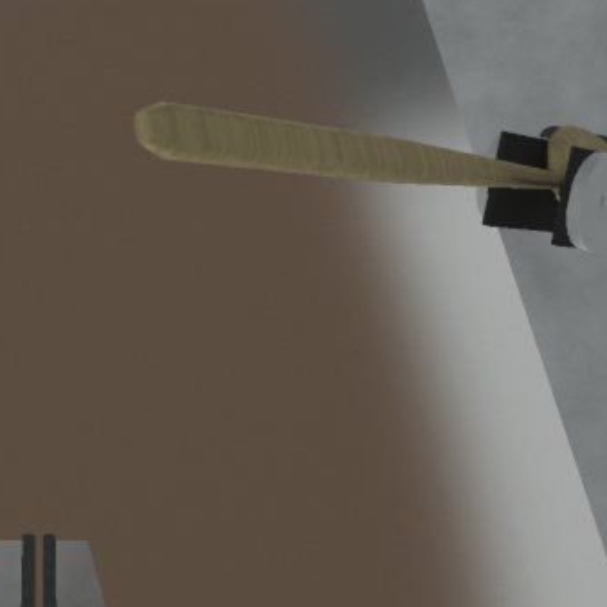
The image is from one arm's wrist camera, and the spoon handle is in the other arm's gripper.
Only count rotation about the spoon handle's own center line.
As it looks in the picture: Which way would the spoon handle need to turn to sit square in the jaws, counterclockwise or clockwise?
clockwise
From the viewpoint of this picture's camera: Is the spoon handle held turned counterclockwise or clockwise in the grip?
counterclockwise
